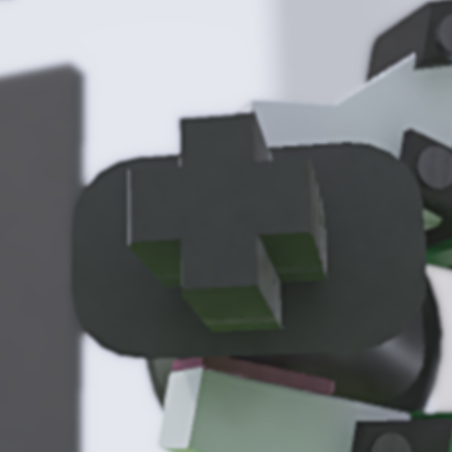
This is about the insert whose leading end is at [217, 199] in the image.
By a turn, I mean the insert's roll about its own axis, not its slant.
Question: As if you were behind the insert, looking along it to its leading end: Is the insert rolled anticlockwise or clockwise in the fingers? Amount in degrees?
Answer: clockwise, 12°
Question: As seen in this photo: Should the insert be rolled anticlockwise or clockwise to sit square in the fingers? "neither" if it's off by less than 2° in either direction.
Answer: clockwise
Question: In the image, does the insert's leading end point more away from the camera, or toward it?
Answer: toward
